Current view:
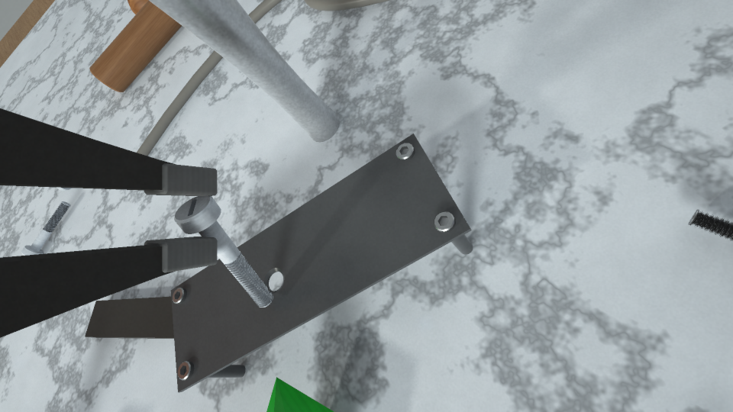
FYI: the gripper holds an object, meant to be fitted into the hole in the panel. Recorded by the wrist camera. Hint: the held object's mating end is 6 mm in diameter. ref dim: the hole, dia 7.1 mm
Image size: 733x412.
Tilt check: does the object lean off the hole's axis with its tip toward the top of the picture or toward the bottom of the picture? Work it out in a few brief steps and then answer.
Tip at x=265, y=300
30 mm back along its center line: x=218, y=240
If it were straight, that would be at x=193, y=283
The difference has a component of 48.6 px toward the top of the picture
At about 3.65 px/mm, that's 48.6 / 3.65 = 13.3 mm
Its tail end leans asin(13.3 / 30) = 26° that way, so its tip points toward the bottom of the picture
So: Down
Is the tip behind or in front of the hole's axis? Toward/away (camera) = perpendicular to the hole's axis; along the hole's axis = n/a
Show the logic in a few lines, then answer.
Tip at x=265, y=300, hole at x=273, y=280
Gap along the axis ≈ 3.0 mm
Pushed straight in, it lands at x=271, y=302
Its miss has a component of 4.4 px toward the viewer
Scale that way ≈ 2.17 px/mm
Offset = 4.4 / 2.17 = 2.0 mm
So: In front
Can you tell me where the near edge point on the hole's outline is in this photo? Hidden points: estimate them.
x=281, y=282
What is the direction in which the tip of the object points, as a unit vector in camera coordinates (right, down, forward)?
[0.30, 0.74, 0.60]
